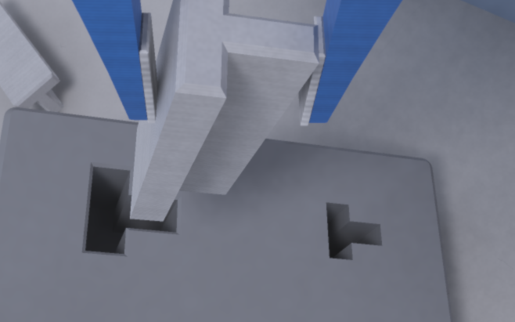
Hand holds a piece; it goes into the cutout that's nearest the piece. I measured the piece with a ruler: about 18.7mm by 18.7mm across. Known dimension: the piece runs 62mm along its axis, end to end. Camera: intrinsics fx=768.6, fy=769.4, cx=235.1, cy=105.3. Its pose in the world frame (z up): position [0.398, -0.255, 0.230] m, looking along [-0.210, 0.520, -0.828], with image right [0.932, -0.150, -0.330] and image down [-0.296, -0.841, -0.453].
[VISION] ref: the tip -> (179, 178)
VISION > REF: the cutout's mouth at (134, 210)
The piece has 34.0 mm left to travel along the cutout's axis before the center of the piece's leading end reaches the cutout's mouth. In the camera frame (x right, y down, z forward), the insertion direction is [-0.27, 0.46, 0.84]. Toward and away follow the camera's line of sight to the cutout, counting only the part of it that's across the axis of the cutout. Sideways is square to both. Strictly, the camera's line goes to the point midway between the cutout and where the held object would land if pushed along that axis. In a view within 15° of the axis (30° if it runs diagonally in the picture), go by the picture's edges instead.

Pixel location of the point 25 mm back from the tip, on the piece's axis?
(201, 133)
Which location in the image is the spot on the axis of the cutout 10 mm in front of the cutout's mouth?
(141, 195)
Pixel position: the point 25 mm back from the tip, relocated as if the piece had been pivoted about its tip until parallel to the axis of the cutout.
(209, 123)
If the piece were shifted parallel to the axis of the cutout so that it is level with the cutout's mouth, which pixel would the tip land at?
(149, 232)
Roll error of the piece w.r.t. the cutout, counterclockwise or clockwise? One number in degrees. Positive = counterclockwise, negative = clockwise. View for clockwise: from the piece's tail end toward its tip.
0
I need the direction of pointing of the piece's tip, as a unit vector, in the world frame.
[-0.51, 0.17, -0.85]
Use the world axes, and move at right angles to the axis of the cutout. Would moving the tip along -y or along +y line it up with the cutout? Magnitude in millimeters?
5.7 mm +y
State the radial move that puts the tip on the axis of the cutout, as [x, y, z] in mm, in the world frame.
[-2.4, 5.7, 2.3]
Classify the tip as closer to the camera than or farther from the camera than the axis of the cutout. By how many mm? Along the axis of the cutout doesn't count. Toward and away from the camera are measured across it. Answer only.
3.3 mm closer
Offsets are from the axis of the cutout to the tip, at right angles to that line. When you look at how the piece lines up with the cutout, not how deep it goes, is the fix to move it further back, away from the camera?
Yes
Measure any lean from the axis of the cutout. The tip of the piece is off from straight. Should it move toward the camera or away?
toward
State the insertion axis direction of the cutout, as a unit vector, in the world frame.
[-0.57, 0.09, -0.82]
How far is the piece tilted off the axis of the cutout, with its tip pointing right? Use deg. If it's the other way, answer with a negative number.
1
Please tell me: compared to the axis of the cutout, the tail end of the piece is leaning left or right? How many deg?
1° left
